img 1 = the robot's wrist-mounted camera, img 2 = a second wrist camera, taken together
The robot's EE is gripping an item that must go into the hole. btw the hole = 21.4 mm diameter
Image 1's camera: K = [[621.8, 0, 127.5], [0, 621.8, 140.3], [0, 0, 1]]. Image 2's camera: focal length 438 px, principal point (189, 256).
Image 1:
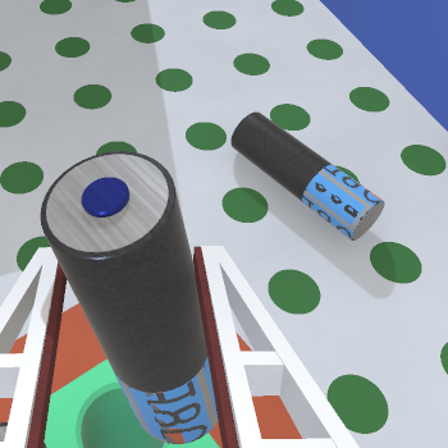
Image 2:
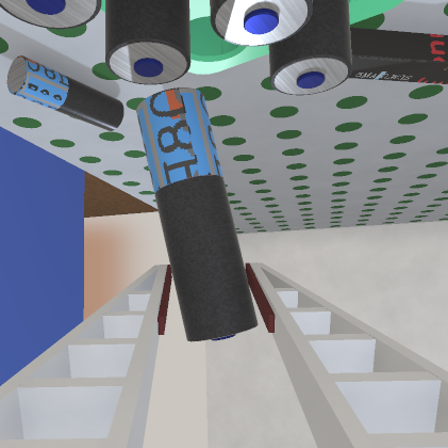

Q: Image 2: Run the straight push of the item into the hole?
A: Not yet. Swing the item's rear end 11.6 deg left, pivoting on its tip. Move the item 12.9 mm right and 0.9 mm away from the camera. Then push it straight in.
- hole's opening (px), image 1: (123, 427)
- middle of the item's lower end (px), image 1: (178, 396)
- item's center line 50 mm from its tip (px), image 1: (133, 273)
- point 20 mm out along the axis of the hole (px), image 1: (121, 394)
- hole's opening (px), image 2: (211, 40)
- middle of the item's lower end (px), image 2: (170, 104)
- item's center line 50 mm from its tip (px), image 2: (207, 265)
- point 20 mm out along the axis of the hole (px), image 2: (212, 103)
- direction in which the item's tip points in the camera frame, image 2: [-0.22, -0.97, 0.09]
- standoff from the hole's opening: 20.5 mm
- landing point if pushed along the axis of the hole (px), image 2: (169, 40)
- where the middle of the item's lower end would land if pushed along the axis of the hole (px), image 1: (174, 431)
